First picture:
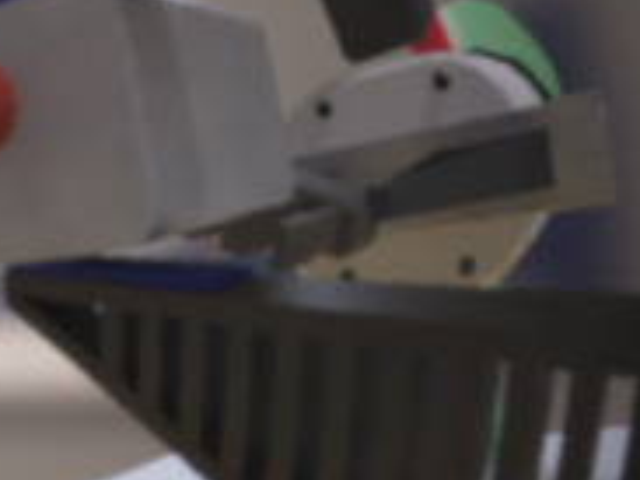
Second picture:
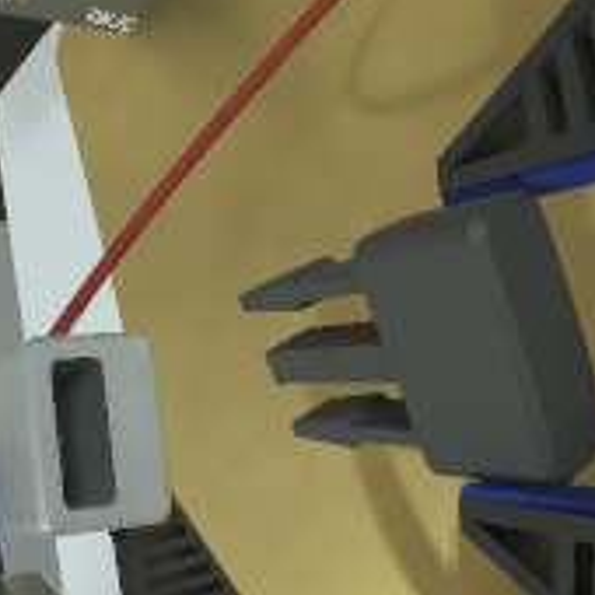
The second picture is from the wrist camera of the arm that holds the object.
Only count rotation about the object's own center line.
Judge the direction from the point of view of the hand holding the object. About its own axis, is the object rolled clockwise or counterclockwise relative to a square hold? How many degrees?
Counterclockwise, 22°
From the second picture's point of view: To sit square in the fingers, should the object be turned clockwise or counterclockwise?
Clockwise
